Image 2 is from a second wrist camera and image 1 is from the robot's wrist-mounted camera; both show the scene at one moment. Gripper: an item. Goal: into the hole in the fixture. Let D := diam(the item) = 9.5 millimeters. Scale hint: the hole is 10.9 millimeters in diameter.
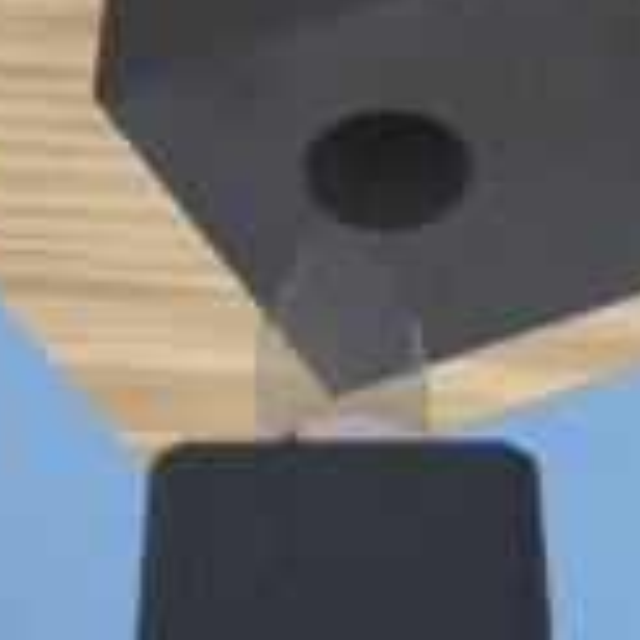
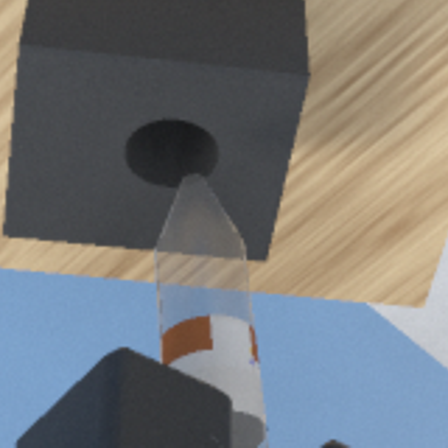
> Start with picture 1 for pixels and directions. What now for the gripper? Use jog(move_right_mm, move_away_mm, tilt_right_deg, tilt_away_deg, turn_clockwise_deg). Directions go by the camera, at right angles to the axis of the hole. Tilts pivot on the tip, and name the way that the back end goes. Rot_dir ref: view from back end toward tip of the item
jog(3.4, 0.8, -3, 9, 0)
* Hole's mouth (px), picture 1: x=387, y=171
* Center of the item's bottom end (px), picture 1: x=332, y=241
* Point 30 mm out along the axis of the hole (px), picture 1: x=396, y=619
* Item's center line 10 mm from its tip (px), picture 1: x=340, y=363
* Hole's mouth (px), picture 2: x=171, y=153
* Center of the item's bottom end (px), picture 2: x=193, y=180
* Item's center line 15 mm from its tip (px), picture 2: x=204, y=307
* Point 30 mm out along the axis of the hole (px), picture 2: x=160, y=392
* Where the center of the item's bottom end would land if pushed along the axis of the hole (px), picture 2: x=194, y=138
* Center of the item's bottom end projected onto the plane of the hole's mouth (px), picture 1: x=333, y=163

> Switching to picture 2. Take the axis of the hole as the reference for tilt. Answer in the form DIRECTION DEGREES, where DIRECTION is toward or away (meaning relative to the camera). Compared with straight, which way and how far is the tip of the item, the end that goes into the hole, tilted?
toward 7

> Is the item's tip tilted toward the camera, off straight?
Yes.
